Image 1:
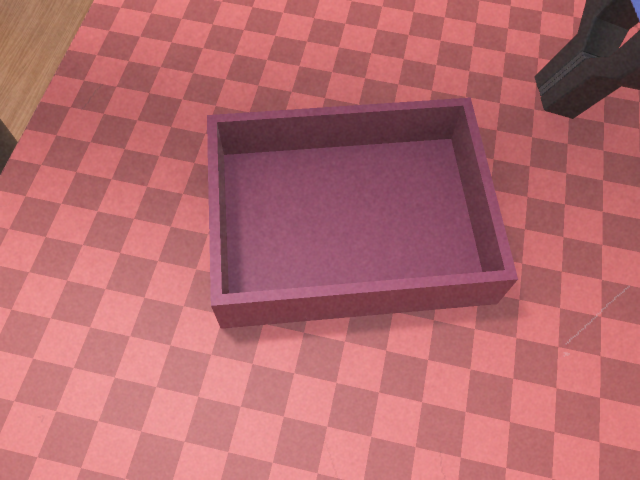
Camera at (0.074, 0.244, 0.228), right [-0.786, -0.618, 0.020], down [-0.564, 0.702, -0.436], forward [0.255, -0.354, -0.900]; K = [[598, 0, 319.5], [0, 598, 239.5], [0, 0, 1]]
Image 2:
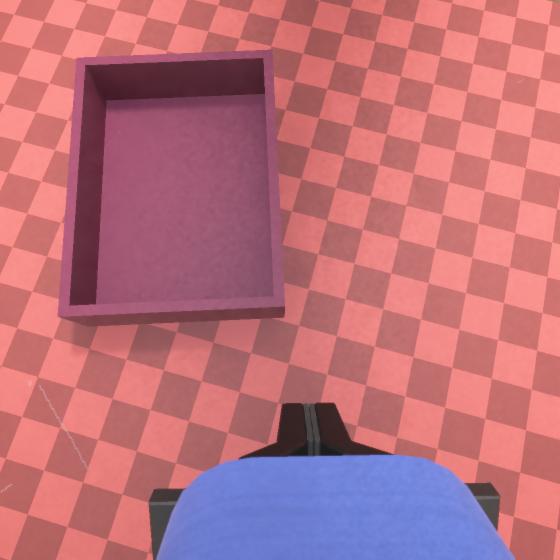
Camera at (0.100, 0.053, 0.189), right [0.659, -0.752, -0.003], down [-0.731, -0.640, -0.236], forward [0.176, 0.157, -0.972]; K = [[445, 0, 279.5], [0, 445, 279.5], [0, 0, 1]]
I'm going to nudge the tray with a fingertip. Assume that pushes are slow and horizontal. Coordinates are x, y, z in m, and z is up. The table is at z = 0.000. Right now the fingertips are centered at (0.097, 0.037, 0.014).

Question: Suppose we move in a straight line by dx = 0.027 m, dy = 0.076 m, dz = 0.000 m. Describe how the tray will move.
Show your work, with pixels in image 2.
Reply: The push goes from (308, 425) to (209, 245).
In image 2, it goes mostly up.
The center of mass is at (182, 192). Projected to the push's height, it's at (180, 186).
The push's line passes through the center of mass.
Pushing up, through the center of mass, slides it with almost no turn.
Answer: It slides along with almost no turn.

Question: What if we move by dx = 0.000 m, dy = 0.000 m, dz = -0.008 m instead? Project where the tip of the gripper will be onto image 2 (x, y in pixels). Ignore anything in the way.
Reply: (307, 423)

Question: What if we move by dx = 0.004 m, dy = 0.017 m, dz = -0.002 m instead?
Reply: (281, 386)

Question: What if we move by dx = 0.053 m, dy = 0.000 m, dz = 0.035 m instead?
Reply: (423, 303)

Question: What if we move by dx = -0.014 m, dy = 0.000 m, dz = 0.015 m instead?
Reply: (284, 462)
